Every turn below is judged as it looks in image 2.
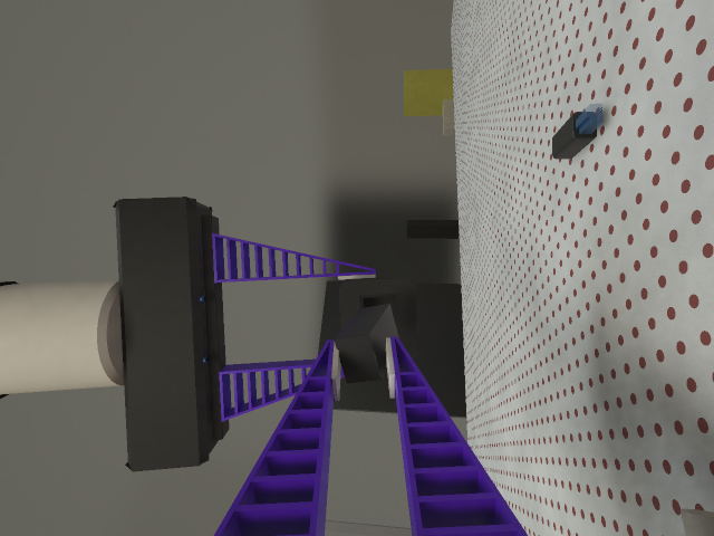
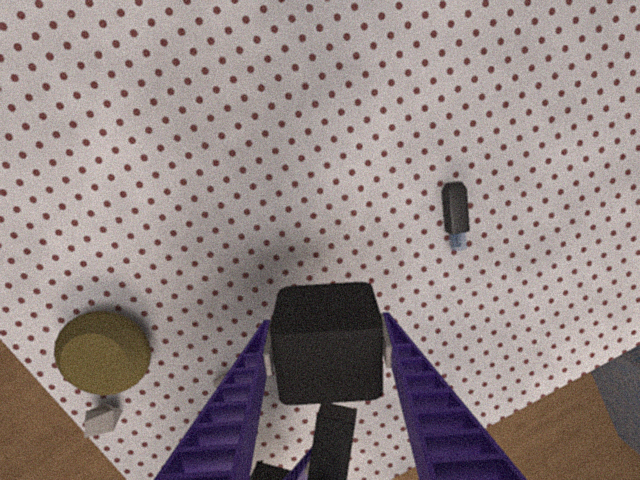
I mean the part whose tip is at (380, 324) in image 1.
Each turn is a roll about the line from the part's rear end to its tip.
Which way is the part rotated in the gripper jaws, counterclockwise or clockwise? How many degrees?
Clockwise, 12°
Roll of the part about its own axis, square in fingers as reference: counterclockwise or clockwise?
Clockwise
